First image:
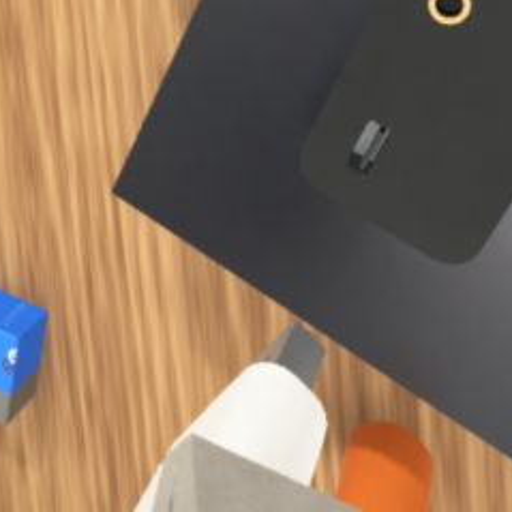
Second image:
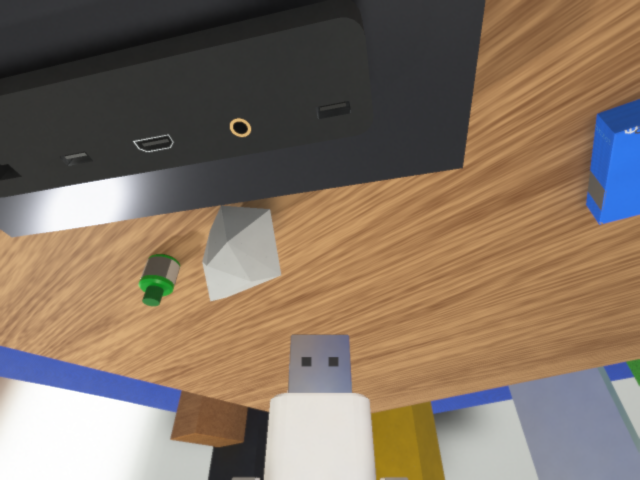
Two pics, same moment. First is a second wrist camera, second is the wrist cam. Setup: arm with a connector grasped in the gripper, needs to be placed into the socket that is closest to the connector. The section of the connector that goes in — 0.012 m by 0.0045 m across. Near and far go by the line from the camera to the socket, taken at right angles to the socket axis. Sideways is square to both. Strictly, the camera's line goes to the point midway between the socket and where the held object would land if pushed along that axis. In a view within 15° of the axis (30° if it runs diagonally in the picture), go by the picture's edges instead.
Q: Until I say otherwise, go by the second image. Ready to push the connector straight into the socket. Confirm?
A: Not yet. Roll the connector 12 degrees anticlockwise, as seen from its rear end. Move the connector 4.9 mm to the right. Then guide it straight in.
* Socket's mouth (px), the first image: [367, 149]
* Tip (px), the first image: [278, 366]
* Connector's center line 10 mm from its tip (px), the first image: [251, 424]
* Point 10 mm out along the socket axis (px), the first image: [360, 164]
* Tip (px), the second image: [319, 338]
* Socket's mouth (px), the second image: [333, 110]
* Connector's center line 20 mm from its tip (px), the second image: [319, 447]
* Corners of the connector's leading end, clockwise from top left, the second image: [290, 334], [349, 334], [347, 342], [292, 342]
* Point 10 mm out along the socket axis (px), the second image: [334, 126]
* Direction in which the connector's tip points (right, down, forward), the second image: [0.00, -0.78, 0.63]
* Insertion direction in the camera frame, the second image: [0.00, -0.78, 0.63]
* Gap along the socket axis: 87.9 mm
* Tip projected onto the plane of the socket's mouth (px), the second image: [319, 109]
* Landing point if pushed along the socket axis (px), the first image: [383, 134]
